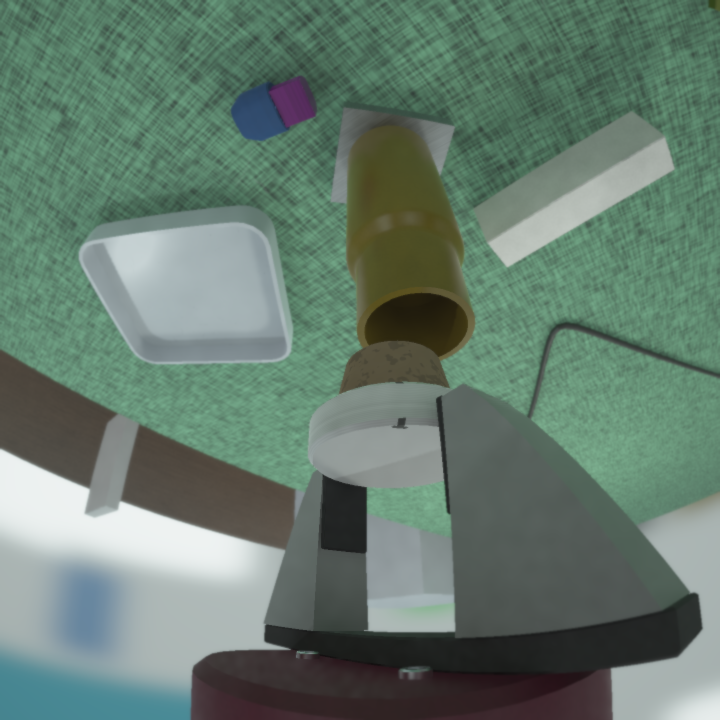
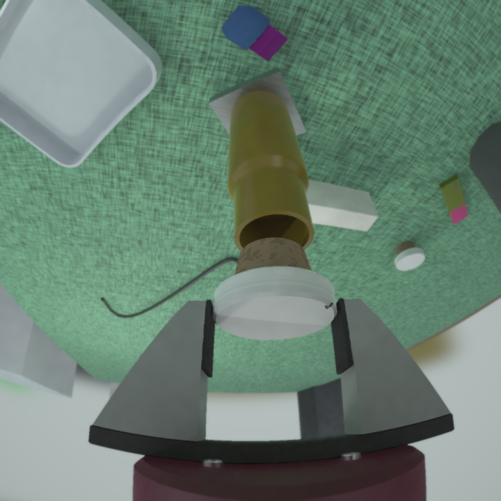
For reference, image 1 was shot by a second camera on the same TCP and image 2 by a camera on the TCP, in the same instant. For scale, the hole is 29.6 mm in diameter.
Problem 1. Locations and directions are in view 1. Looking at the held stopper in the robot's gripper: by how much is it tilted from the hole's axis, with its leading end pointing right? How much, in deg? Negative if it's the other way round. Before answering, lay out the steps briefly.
Leading end at [393, 370]
20 mm back along its center line: [397, 442]
If it were straight, that would be at [398, 441]
The difference has a component of 1.9 px left
At about 4.38 px/mm, that's 1.9 / 4.38 = 0.4 mm
Its rear end leans asin(0.4 / 20) = 1° that way, so its leading end points right
Answer: 1
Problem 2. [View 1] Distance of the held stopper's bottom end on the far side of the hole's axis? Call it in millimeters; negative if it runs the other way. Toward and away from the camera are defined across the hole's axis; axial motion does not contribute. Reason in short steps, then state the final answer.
View 1: leading end at [393, 370], hole at [416, 330]
View 2: leading end at [272, 258], hole at [274, 238]
Let g be the gap along the axis, d the offset away from view 1's camera, and s the offset to the right in view 1
s ≈ -7.4 mm
In view 1 it looks 9.1 mm out along the axis: 0.76 g + 0.65 d + 0.03 s = 9.1
In view 2 it looks -1.6 mm across the axis (right is positive): -0.81 d + 0.58 s = -1.6
Solving: g = 15.1 mm, d = -3.3 mm
Answer: -3.3
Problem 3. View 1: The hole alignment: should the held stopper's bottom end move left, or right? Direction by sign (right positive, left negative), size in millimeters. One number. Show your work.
Leading end at [393, 370], hole at [416, 330]
Gap along the axis ≈ 15.1 mm
Pushed straight in, it lands at [389, 326]
Its miss has a component of 26.3 px left
Scale that way ≈ 3.58 px/mm
Offset = 26.3 / 3.58 = 7.3 mm
Answer: 7.3
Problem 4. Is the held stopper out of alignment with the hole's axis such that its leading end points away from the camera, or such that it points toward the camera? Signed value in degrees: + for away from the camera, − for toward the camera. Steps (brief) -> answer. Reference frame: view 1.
Leading end at [393, 370]
20 mm back along its center line: [397, 442]
If it were straight, that would be at [398, 441]
The difference has a component of 1.1 px away from the camera
At about 1.88 px/mm, that's 1.1 / 1.88 = 0.6 mm
Its rear end leans asin(0.6 / 20) = 2° that way, so its leading end points toward the camera
Answer: -2
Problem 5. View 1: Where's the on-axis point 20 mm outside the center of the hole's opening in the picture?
[424, 390]
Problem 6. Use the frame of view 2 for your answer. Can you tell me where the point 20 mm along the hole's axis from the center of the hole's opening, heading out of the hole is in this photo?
[279, 279]
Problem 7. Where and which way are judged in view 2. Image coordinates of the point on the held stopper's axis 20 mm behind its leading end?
[274, 308]
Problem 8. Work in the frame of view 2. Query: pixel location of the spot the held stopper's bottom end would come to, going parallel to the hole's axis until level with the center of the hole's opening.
[269, 226]
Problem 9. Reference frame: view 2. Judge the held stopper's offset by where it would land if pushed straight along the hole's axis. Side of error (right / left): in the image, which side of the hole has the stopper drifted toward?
Left
